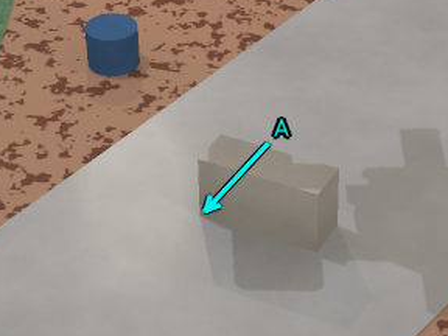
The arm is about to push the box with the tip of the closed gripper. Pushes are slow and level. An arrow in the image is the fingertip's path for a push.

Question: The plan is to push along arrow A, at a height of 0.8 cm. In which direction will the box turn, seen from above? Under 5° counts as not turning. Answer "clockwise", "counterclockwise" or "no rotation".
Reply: counterclockwise
